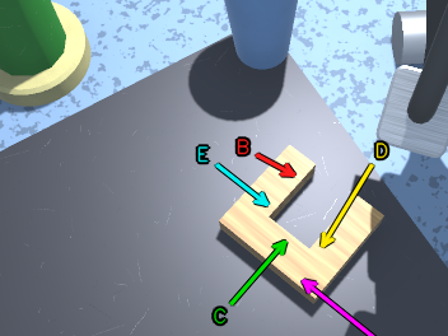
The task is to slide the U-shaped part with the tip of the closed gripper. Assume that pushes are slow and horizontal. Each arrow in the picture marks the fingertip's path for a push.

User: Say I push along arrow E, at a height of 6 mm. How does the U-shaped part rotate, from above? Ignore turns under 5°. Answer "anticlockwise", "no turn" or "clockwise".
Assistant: no turn
